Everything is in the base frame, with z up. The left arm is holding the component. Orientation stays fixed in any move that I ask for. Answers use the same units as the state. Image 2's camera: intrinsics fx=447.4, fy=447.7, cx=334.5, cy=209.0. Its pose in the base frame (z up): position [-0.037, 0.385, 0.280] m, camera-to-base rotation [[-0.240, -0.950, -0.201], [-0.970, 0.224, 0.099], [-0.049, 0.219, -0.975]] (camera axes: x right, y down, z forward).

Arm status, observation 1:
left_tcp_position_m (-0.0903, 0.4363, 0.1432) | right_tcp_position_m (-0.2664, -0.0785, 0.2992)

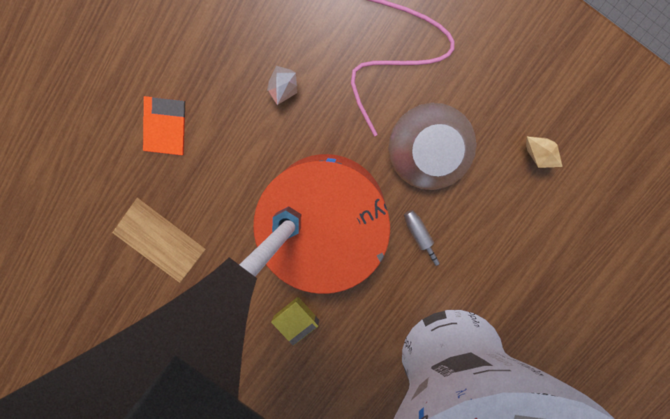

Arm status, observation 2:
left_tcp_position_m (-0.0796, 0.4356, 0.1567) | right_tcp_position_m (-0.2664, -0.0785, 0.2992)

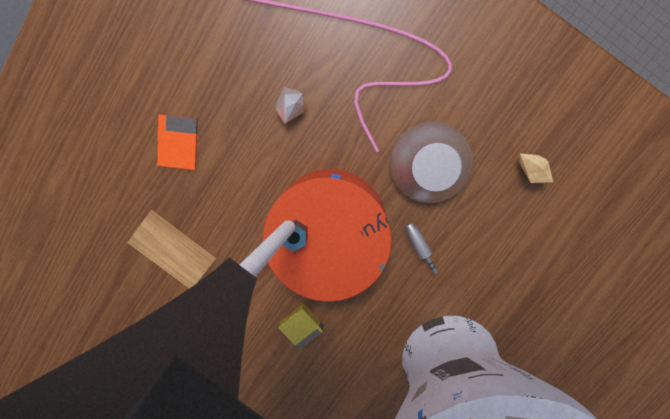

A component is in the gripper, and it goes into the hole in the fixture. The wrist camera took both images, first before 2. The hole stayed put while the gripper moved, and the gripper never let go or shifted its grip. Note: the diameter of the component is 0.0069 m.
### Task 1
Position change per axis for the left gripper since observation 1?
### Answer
(0.0107, -0.0007, 0.0135)

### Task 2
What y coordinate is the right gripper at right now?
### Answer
-0.0785 m
